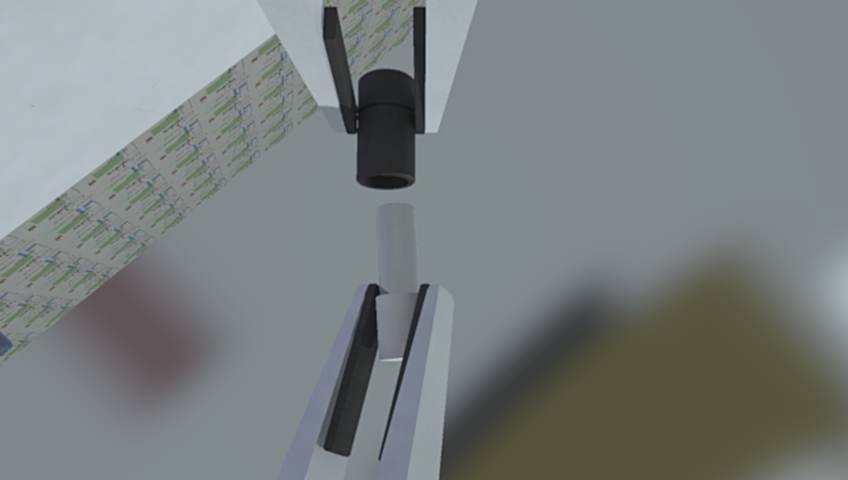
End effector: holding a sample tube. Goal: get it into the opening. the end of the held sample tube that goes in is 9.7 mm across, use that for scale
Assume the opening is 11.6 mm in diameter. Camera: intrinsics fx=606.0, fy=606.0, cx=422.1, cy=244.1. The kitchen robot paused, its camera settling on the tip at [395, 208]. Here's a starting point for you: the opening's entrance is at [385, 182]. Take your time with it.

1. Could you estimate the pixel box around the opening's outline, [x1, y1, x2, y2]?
[362, 175, 408, 188]
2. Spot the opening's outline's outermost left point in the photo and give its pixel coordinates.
[362, 181]
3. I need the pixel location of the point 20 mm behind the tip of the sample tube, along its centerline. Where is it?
[399, 287]
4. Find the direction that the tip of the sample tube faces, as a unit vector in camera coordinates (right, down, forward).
[-0.07, -0.97, 0.23]
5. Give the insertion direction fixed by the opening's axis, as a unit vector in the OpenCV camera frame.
[0.00, -0.98, 0.19]
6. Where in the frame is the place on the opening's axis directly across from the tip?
[385, 207]
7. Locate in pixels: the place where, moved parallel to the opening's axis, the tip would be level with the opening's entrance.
[395, 182]
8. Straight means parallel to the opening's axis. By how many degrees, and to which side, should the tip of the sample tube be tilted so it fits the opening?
4° to the right
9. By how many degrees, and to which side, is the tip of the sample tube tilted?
4° to the left
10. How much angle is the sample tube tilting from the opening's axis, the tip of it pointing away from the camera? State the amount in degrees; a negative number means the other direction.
3
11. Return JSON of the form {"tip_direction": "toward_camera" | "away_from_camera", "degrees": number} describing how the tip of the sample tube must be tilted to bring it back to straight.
{"tip_direction": "toward_camera", "degrees": 3}
